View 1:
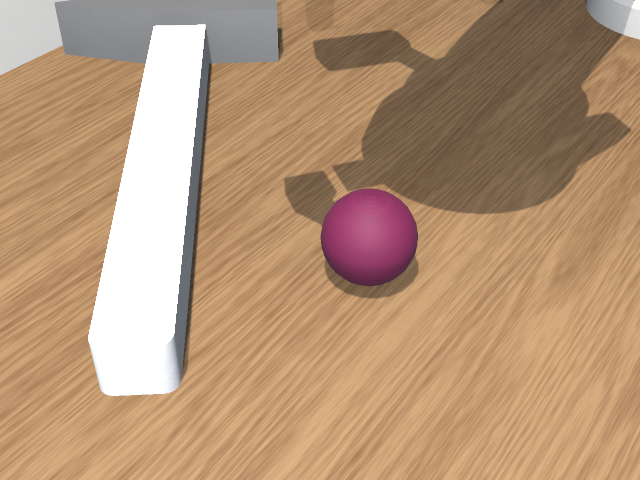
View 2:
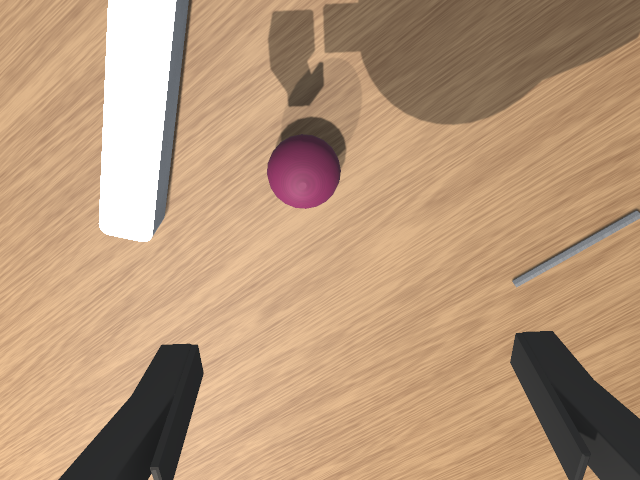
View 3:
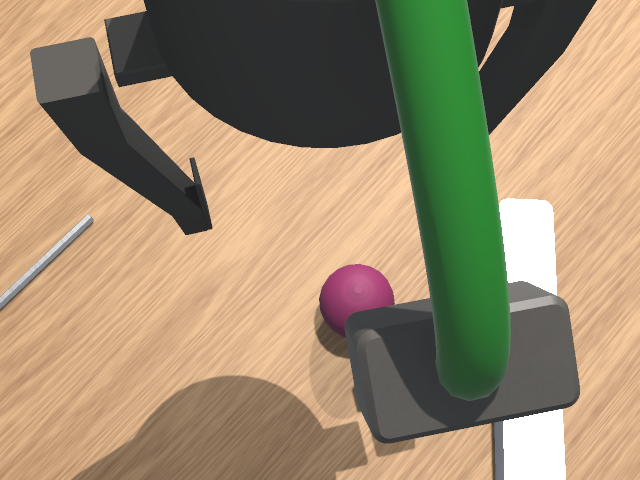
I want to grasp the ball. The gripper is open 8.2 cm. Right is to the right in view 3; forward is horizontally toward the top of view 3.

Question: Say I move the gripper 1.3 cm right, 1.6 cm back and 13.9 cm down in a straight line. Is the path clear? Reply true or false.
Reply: true
